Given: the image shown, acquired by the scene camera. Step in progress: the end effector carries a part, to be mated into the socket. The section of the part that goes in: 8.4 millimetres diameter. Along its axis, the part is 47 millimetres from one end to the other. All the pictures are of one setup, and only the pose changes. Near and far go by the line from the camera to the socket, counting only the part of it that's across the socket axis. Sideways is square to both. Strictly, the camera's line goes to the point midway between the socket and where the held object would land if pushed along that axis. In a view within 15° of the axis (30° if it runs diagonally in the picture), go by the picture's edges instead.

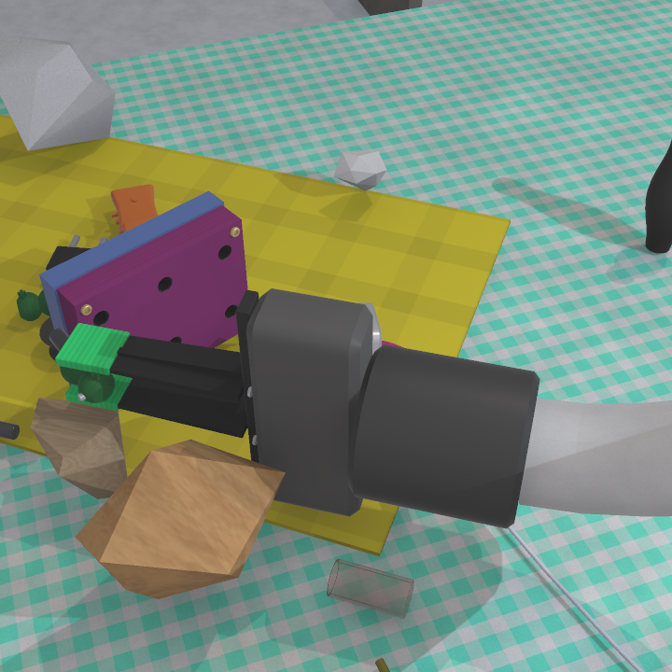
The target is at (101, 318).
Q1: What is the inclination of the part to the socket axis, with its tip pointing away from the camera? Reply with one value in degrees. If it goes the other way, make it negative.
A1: -4.7
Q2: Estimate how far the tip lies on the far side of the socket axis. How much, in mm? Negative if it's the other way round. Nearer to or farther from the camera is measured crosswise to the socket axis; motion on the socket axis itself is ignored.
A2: -16
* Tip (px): (56, 334)

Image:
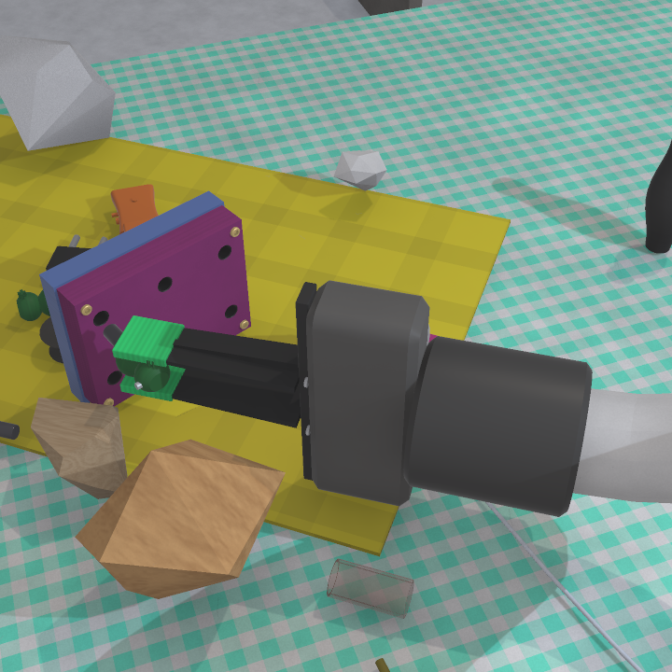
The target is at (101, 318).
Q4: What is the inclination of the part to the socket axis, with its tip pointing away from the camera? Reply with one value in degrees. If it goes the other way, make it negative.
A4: +0.1
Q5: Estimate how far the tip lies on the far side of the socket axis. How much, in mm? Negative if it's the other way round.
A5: -2
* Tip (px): (110, 330)

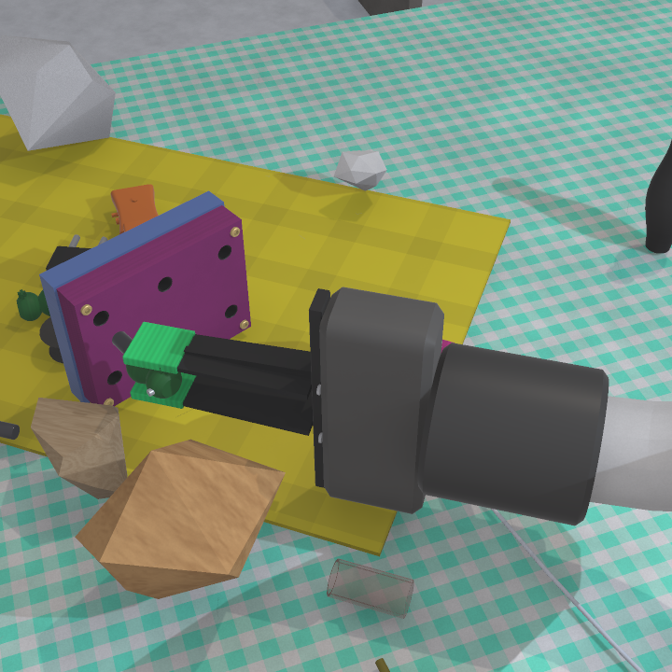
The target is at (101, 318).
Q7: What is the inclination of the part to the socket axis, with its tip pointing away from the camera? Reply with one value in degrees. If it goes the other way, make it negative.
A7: 0.0
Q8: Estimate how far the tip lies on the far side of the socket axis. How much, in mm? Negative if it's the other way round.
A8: -2
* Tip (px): (118, 338)

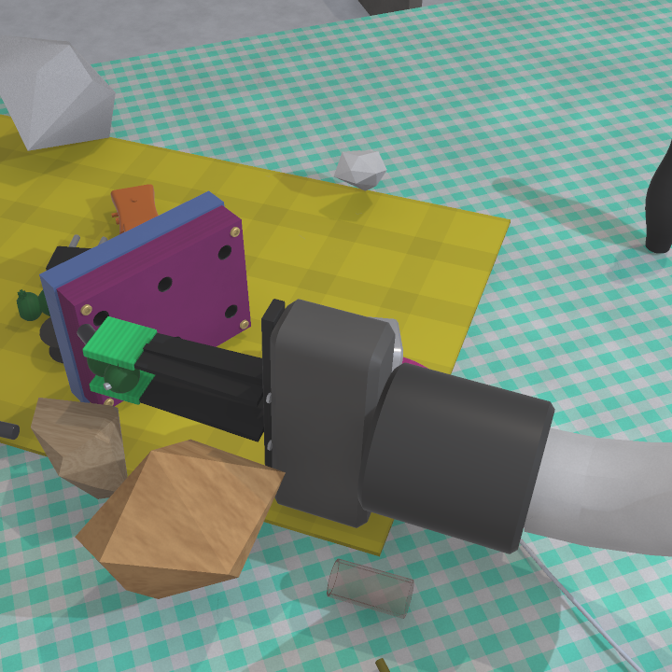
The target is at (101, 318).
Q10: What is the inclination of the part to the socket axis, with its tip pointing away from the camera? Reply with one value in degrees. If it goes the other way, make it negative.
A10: +0.5
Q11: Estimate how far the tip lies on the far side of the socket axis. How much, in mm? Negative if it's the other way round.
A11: -3
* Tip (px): (84, 330)

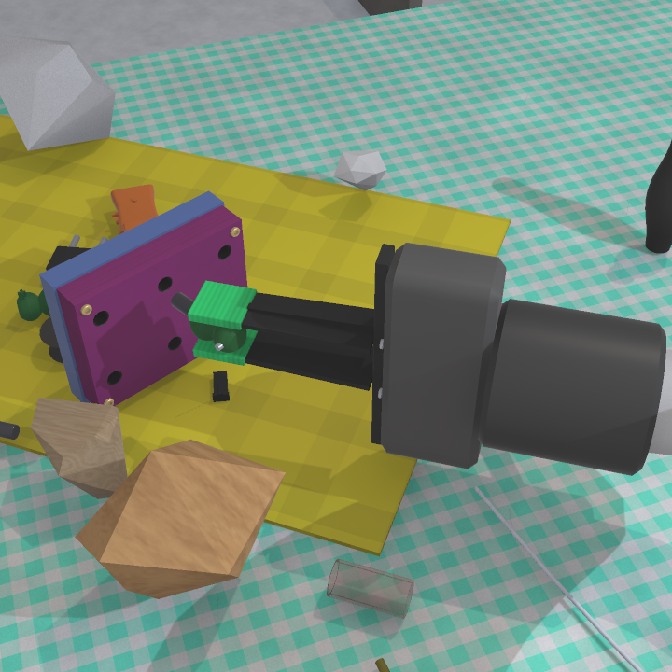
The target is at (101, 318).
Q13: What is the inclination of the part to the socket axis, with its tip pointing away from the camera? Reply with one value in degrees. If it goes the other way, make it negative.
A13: -2.8
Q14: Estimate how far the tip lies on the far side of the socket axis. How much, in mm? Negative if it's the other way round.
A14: +8
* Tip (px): (176, 299)

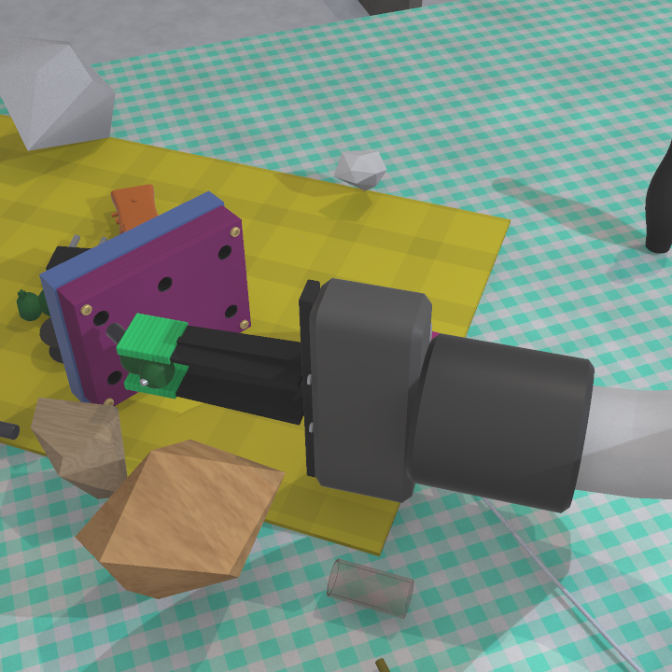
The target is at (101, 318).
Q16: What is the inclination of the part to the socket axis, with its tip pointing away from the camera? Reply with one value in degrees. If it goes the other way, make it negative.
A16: 0.0
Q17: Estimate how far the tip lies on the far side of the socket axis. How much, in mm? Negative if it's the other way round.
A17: 0
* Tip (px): (112, 329)

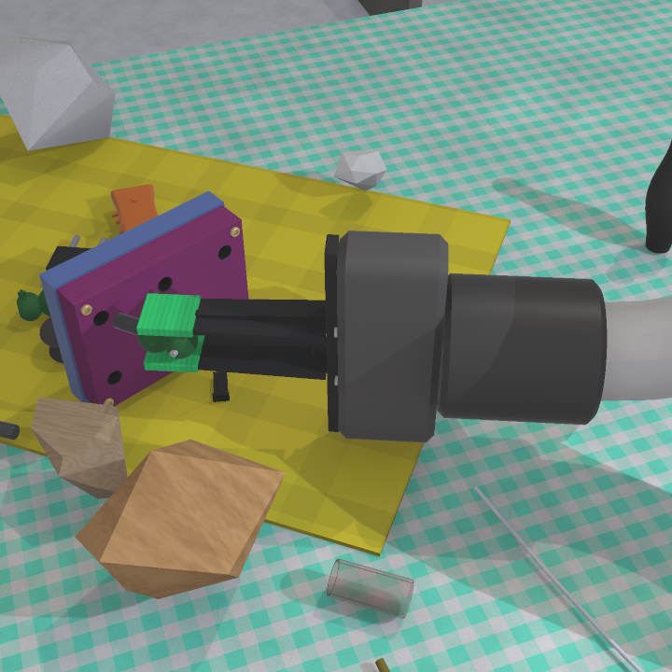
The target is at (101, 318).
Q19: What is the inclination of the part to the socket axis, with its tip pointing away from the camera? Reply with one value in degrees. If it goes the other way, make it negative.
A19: -4.4
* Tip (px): (117, 320)

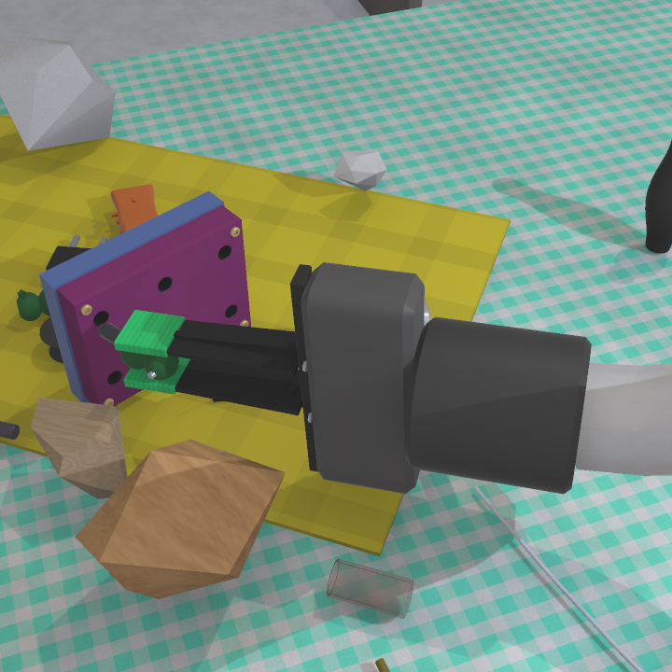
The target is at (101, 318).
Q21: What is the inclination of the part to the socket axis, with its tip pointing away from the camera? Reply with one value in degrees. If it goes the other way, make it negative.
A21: -5.2
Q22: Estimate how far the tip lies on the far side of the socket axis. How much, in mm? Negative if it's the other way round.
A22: -2
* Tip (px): (104, 329)
